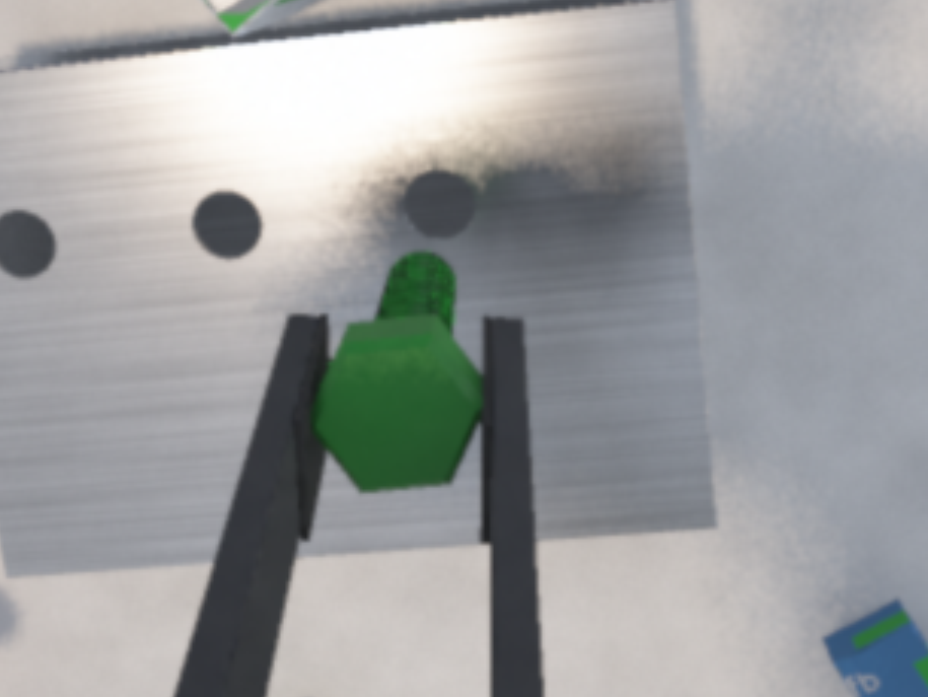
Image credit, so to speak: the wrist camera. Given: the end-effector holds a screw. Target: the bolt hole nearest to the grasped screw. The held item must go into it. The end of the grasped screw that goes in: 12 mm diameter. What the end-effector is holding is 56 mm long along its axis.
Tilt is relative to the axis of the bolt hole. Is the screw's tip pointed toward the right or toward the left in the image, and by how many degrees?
Toward the left, 2°
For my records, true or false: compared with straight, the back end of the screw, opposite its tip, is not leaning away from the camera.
True
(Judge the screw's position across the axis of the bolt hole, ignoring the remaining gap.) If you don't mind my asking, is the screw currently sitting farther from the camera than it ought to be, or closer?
farther
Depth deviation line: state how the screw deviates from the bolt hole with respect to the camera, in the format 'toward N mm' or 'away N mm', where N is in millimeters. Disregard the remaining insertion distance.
away 7.5 mm
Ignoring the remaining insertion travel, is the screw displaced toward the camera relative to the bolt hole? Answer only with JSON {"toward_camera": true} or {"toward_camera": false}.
{"toward_camera": false}
